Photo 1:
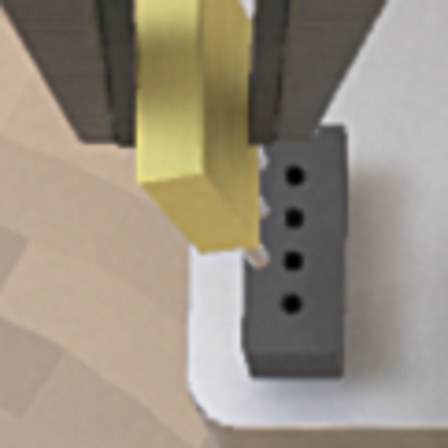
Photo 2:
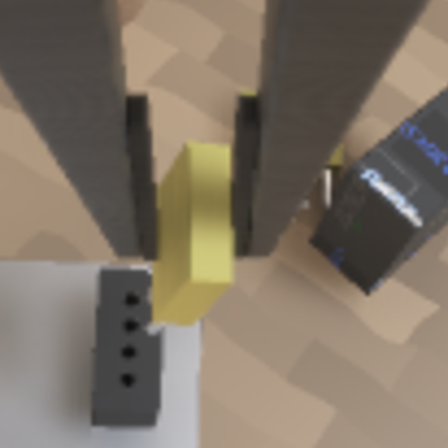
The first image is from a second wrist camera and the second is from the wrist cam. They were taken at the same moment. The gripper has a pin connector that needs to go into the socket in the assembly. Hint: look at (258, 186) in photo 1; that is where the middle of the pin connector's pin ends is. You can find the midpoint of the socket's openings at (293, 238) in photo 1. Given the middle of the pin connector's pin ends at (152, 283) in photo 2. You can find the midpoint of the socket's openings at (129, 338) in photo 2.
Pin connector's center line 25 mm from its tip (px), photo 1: (181, 75)
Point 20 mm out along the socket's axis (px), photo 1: (283, 166)
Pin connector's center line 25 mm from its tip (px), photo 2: (202, 220)
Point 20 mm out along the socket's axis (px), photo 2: (135, 297)
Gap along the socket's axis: 20.5 mm
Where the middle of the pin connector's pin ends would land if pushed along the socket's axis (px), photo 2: (144, 327)
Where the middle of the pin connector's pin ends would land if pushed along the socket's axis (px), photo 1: (272, 258)
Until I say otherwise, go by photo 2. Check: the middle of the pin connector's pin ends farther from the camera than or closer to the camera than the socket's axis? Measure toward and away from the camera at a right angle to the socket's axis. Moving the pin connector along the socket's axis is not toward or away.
Farther
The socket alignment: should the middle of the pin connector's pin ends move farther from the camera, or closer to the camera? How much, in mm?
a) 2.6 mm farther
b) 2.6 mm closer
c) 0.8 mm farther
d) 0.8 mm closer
b
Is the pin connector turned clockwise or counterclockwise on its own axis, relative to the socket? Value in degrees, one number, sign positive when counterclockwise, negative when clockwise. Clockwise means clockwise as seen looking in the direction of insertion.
2
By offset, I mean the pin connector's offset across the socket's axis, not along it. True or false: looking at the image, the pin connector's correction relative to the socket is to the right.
False
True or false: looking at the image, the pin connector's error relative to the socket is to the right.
True
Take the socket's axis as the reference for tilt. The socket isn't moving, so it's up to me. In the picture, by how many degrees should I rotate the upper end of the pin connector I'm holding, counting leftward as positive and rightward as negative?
11°
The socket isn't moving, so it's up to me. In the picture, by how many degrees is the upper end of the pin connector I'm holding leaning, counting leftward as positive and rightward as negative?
-11°
